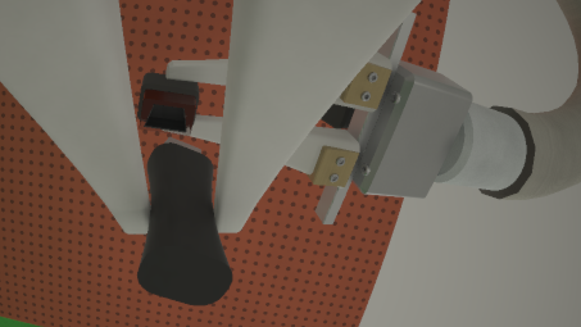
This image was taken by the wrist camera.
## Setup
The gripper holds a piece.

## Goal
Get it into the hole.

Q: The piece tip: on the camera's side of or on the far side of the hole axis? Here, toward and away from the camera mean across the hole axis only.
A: camera's side
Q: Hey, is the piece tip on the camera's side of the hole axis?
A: yes
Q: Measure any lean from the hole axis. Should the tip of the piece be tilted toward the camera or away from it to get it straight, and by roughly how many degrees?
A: Toward the camera, 2°
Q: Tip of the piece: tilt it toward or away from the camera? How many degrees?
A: Toward, 2°
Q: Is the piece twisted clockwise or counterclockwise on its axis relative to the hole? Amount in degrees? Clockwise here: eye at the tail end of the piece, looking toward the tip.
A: clockwise, 15 degrees
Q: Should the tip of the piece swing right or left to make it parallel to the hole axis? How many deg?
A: right, 1 degree
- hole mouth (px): (167,118)
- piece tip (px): (179,153)
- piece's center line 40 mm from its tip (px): (184,255)
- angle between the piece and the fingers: 60 degrees
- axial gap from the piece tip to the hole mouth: 28.1 mm
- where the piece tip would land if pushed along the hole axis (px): (179,110)
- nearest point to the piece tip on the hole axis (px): (164,162)
